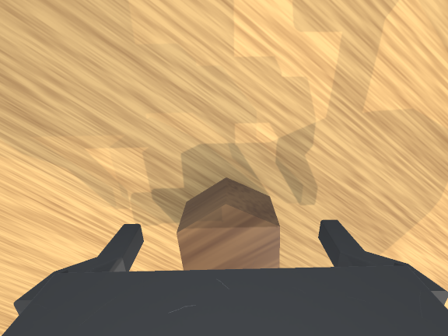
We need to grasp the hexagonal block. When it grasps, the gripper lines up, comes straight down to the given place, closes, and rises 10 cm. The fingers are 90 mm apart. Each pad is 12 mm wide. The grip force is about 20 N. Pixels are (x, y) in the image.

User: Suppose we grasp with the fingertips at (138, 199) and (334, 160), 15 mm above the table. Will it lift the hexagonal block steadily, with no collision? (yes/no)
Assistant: no
